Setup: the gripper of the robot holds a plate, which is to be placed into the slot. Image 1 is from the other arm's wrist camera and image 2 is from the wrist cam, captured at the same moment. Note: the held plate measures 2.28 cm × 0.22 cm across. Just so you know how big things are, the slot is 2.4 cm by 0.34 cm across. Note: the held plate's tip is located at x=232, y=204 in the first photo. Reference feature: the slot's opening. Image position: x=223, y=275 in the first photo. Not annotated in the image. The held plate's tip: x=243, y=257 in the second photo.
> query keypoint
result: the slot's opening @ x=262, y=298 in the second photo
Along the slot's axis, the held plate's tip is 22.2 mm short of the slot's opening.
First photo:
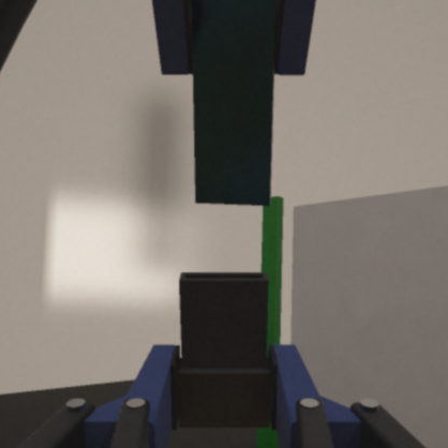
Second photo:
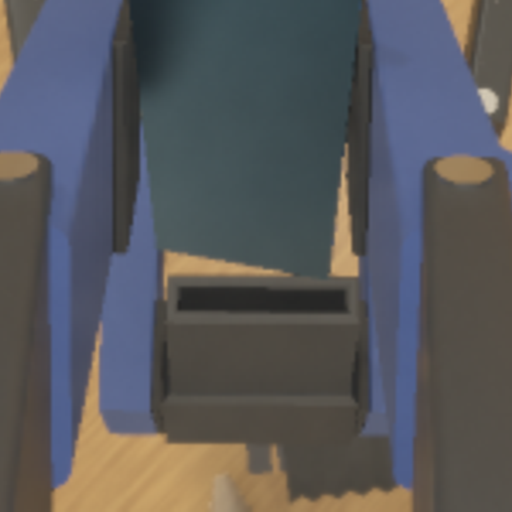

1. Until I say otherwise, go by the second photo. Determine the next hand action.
Roll the plate 10° anticlockwise, as seen from its tail end. Move the plate 2.7 mm to the right and 2.7 mm away from the viewer. Then guide it straight in.
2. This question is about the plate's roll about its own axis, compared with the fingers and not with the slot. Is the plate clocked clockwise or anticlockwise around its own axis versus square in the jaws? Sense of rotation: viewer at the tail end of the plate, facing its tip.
Clockwise
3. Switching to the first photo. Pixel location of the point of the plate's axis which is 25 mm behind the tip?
x=233, y=118
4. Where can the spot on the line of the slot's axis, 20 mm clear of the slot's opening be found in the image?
x=223, y=213
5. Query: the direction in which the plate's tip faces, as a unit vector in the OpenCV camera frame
[0.00, 0.95, 0.32]
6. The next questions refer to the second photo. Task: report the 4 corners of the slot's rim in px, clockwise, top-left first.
x=178, y=285, x=347, y=287, x=347, y=311, x=177, y=309
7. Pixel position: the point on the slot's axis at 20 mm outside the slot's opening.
x=264, y=243
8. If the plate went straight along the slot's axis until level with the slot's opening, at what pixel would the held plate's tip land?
x=243, y=317
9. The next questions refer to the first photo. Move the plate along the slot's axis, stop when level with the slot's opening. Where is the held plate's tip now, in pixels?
x=232, y=272
